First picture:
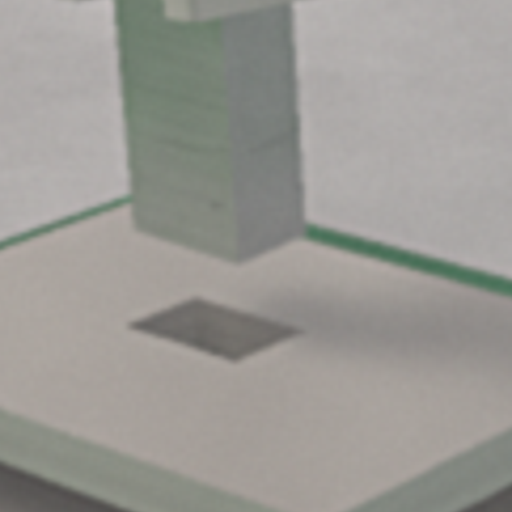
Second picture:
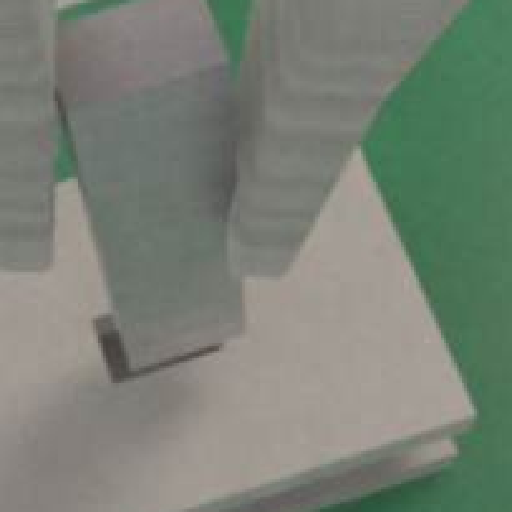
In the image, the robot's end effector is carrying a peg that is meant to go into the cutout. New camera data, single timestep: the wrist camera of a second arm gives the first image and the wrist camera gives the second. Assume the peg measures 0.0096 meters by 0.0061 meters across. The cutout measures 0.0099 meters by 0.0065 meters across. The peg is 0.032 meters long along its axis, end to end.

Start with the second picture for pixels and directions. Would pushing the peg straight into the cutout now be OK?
Not yet. Swing the peg's top 3 deg towards the camera, pivoting on its tip. Shift the peg 1.8 mm left and 1.8 mm away from the camera. Then guide it straight in.
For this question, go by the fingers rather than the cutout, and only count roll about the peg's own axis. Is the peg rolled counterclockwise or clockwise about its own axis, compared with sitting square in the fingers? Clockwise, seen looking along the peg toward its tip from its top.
Counterclockwise
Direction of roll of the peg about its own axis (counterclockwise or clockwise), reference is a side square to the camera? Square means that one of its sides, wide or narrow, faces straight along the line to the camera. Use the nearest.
Counterclockwise
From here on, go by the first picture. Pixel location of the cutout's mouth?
(214, 328)
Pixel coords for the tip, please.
(219, 232)
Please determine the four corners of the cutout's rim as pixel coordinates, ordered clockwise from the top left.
(124, 325), (195, 297), (306, 331), (235, 362)
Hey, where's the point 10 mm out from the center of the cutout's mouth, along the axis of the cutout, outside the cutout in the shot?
(207, 179)
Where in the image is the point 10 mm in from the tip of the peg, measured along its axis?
(208, 84)
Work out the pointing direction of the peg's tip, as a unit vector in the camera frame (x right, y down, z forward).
[0.04, 0.91, 0.42]
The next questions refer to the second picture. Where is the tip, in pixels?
(177, 320)
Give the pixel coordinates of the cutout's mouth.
(157, 333)
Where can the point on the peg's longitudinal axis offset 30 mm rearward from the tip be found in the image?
(135, 65)
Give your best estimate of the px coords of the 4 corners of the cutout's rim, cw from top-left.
(91, 319), (200, 283), (225, 348), (113, 385)
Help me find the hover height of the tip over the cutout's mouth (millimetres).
5.6 mm
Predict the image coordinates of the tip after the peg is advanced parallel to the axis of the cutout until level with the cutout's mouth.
(180, 350)
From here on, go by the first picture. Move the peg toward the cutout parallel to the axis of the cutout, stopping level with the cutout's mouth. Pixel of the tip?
(223, 314)
